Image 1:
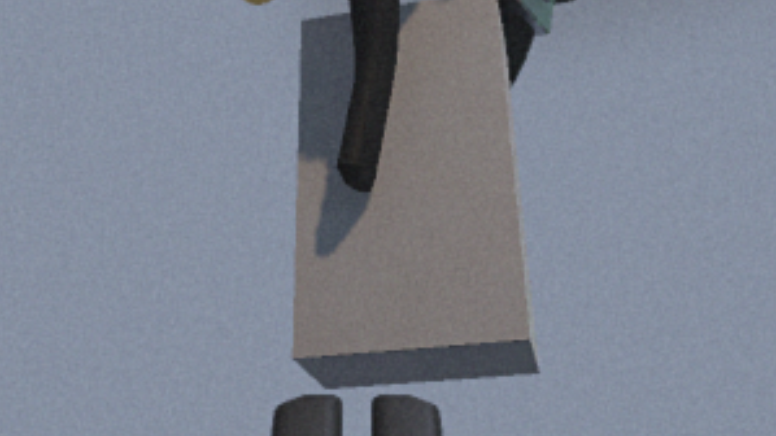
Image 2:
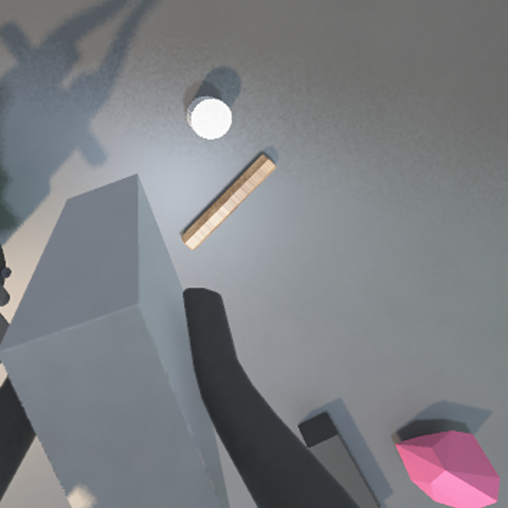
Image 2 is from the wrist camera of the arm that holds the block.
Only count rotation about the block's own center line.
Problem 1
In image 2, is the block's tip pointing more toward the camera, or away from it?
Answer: Away

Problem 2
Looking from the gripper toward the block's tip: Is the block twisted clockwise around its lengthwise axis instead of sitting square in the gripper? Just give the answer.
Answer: No

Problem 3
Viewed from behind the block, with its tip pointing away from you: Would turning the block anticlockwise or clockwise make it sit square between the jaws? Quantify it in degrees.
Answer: Clockwise, 21 degrees

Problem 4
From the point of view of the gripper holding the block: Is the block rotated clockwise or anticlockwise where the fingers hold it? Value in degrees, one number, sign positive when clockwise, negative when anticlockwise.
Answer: -21

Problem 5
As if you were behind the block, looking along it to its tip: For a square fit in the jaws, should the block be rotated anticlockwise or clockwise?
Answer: Clockwise
